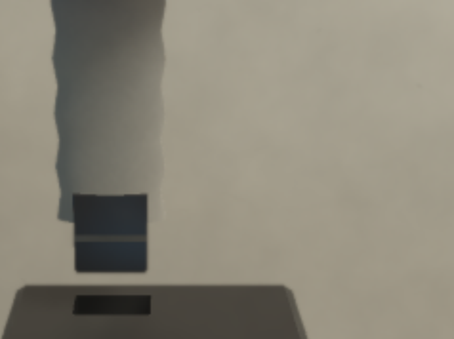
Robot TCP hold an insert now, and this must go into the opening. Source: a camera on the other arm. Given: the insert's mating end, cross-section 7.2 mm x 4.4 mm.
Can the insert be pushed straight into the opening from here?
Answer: Yes. It's lined up and straight, so guide it straight in.
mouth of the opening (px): [112, 304]
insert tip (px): [111, 265]
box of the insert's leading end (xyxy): [74, 257, 147, 273]
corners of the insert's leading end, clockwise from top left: [77, 257], [147, 257], [147, 273], [74, 273]
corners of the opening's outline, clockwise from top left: [75, 294], [151, 294], [151, 314], [72, 314]
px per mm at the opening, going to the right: 9.8
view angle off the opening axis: 66°
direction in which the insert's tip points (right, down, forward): [0.00, 0.94, 0.33]
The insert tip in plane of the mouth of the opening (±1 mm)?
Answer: no
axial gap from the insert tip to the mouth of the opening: 4.3 mm
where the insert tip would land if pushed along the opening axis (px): [112, 304]
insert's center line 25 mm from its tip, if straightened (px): [108, 14]
